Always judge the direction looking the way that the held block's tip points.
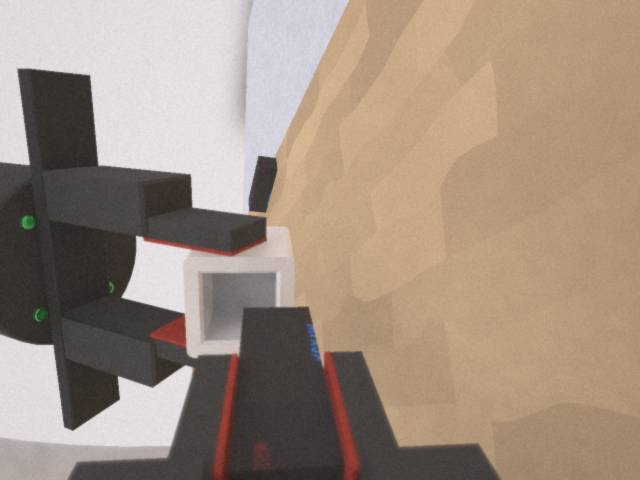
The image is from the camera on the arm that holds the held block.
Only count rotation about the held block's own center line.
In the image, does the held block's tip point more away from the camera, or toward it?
away

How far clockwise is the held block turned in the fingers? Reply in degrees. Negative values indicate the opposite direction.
0
